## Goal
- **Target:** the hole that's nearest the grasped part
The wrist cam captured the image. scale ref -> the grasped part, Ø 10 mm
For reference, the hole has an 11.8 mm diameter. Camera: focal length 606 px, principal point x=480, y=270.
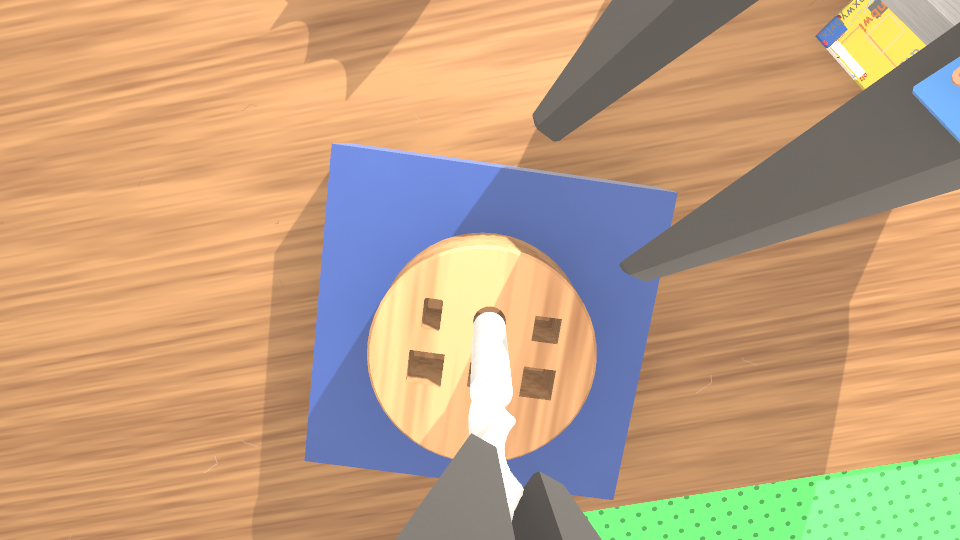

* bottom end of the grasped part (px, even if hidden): x=489, y=326
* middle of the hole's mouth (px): x=489, y=322
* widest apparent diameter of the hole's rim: 33 px
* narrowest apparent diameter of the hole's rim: 31 px
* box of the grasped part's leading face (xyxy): [476, 314, 502, 338]
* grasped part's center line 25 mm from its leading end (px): x=490, y=354
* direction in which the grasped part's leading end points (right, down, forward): [0.01, -0.22, 0.98]
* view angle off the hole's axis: 17 degrees
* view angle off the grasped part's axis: 18 degrees
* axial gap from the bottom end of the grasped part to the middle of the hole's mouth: 26.5 mm
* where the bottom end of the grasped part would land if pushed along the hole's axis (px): x=488, y=303
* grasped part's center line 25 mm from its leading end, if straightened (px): x=490, y=354
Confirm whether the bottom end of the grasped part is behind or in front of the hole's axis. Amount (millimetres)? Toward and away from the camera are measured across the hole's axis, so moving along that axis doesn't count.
in front, 7.0 mm
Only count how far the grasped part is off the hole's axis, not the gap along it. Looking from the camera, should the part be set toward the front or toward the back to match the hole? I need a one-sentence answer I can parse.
It should be set toward the back.
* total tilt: 0 degrees
